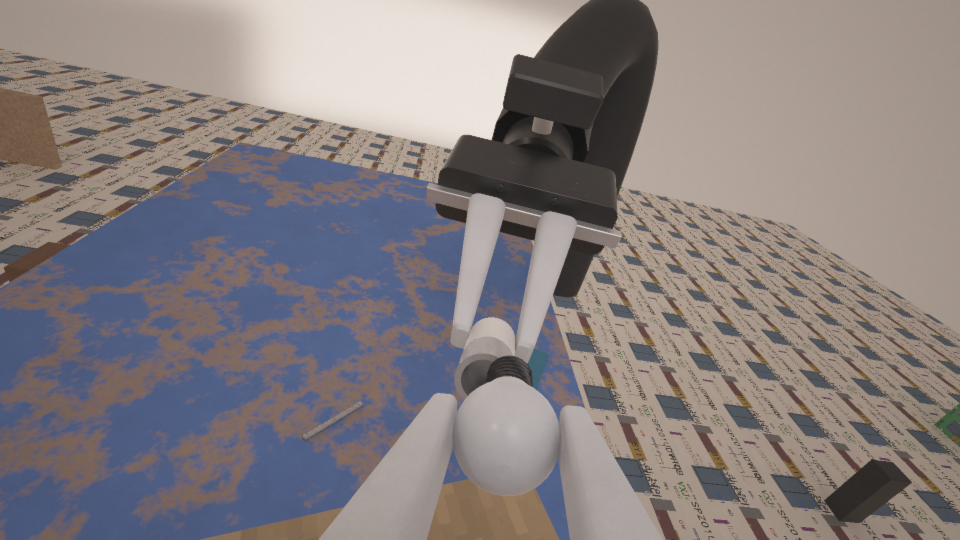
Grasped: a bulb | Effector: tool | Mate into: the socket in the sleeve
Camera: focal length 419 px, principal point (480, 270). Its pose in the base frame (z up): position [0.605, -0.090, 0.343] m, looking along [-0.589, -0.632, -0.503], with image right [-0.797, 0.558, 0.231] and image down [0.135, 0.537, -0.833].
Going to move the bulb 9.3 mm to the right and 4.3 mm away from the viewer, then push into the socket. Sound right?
Not yet. That move goes the wrong way. Swing the bulb's back end 3 deg toward the viewer, pivoting on its leading end. Shift the bulb 9.3 mm to the left and 4.3 mm away from the viewer. Then slide it straight in.
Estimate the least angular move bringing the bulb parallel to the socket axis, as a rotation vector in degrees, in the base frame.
[2, -2, -1]
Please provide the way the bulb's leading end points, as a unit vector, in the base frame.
[-0.68, -0.69, -0.27]
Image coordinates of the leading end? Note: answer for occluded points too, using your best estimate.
(509, 375)
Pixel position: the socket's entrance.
(483, 381)
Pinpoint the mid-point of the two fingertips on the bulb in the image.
(507, 423)
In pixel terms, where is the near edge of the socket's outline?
(486, 359)
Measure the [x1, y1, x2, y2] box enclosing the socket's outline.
[461, 359, 506, 402]
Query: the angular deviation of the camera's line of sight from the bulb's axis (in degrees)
28
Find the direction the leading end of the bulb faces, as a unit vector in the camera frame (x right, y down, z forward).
[0.10, -0.24, 0.97]
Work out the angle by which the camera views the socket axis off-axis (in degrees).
26
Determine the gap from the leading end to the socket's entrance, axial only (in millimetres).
0.5
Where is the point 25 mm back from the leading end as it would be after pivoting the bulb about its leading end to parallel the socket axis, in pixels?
(507, 409)
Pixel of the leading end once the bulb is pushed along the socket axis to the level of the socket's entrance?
(509, 374)
